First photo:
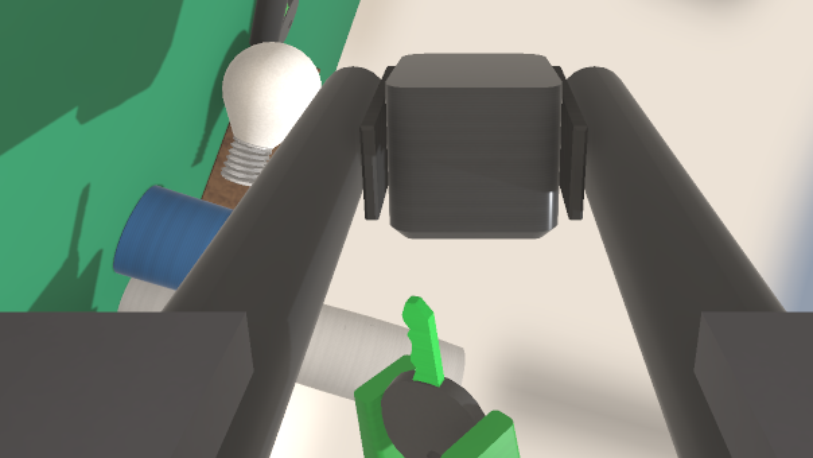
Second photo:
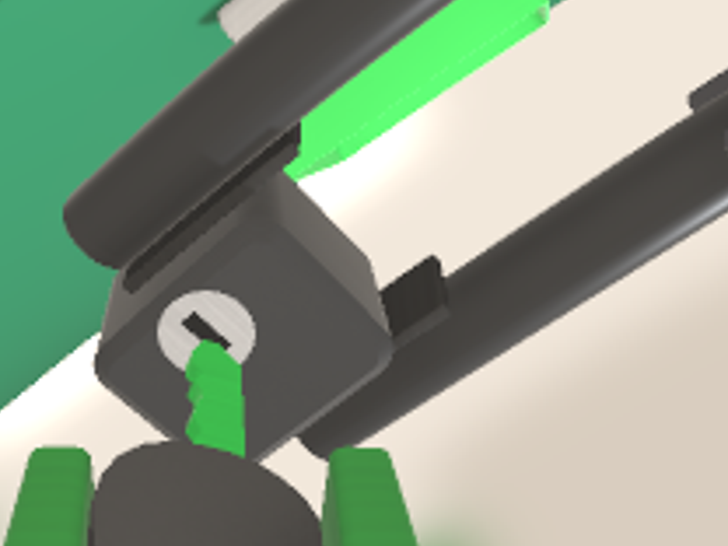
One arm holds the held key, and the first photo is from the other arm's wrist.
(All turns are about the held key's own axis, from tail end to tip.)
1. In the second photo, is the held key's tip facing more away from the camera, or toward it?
away
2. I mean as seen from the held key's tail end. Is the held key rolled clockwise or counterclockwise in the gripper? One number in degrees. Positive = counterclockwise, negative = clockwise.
-19.2
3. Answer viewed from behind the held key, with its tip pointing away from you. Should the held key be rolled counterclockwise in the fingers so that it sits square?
yes
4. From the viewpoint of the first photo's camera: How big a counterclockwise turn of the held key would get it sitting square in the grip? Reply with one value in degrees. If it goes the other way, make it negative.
-19.2
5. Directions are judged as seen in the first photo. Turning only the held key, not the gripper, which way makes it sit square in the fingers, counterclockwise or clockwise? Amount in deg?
clockwise, 19.2 degrees
